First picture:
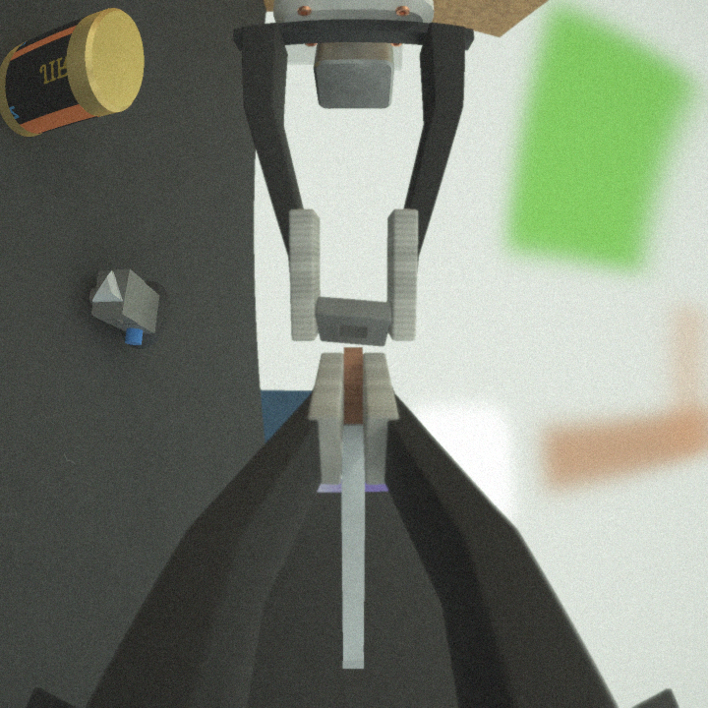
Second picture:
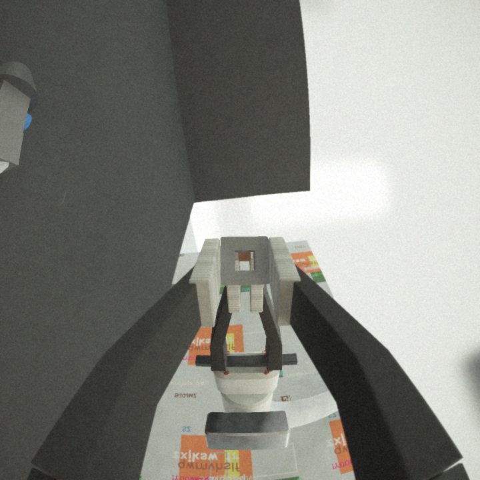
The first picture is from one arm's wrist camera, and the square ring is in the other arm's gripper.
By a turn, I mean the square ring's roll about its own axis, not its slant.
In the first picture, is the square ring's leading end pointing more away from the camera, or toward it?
toward
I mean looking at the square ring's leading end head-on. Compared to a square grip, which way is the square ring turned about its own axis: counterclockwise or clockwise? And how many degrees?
0.5 degrees clockwise
